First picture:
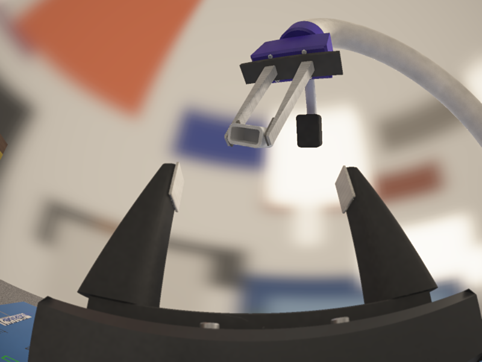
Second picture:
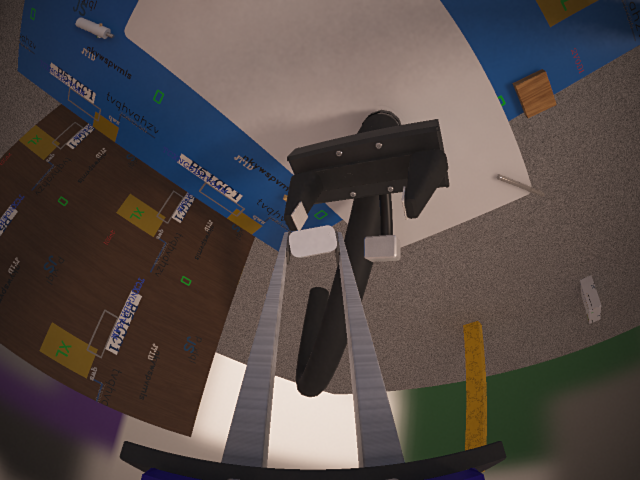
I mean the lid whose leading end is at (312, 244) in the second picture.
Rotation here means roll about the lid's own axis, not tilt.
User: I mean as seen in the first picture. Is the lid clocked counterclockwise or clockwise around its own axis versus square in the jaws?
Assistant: clockwise

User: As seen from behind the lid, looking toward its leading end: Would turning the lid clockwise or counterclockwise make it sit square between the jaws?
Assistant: clockwise

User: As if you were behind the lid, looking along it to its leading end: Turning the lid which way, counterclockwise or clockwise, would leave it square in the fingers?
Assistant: clockwise
